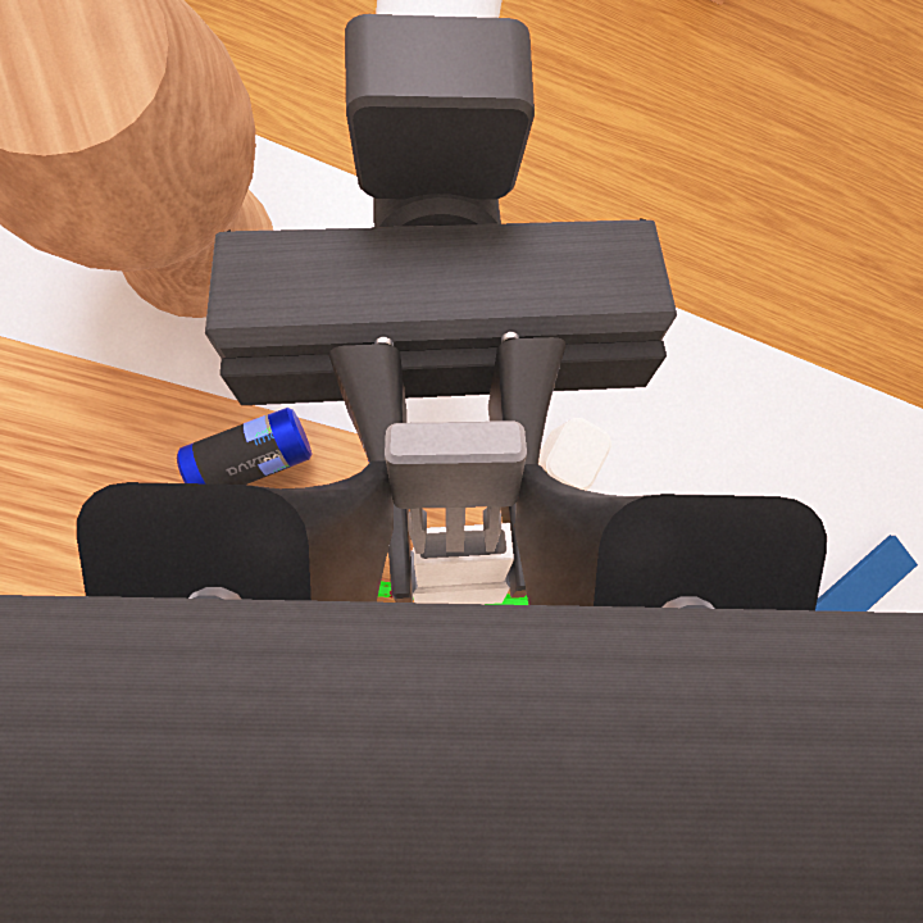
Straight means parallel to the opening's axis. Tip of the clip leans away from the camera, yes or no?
No
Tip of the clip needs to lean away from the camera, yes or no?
Yes
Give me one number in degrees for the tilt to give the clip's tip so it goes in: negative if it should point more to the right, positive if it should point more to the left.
+1.8°
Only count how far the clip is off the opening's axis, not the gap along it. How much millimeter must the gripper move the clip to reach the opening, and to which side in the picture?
2 mm to the right
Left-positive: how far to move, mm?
-2 mm
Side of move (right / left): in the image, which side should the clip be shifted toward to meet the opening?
Right
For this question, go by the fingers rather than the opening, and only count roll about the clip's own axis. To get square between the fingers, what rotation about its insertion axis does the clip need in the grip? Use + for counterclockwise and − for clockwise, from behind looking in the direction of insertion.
-2.6°
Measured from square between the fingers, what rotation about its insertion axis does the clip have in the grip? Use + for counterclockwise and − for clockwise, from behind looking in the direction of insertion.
2.6°
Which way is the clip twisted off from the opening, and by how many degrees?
Clockwise, 2.4°
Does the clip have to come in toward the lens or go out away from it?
out
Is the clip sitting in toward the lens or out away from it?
in
